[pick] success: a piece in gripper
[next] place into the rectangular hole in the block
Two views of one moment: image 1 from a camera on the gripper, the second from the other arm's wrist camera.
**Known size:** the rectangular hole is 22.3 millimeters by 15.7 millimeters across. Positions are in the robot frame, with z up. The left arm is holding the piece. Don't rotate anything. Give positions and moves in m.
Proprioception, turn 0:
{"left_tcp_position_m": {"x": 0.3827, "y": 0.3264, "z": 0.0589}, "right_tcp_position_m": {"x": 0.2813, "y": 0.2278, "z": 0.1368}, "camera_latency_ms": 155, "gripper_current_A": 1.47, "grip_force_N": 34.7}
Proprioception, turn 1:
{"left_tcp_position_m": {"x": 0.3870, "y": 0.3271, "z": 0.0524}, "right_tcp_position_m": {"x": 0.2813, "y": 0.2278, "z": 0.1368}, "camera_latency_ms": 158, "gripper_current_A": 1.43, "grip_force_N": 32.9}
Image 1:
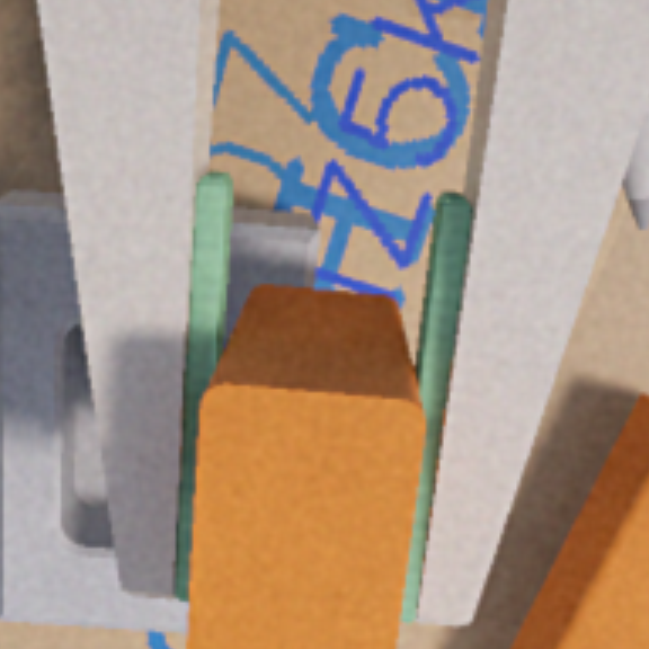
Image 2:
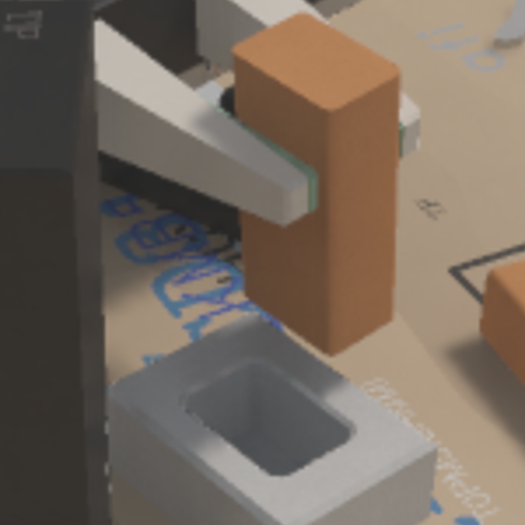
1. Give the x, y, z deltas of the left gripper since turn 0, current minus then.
{"x": 0.0043, "y": 0.0007, "z": -0.0065}

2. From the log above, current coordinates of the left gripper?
{"x": 0.3870, "y": 0.3271, "z": 0.0524}

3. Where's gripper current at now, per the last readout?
1.43 A

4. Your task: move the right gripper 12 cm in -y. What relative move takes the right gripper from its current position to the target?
{"x": 0.0000, "y": -0.1200, "z": 0.0000}
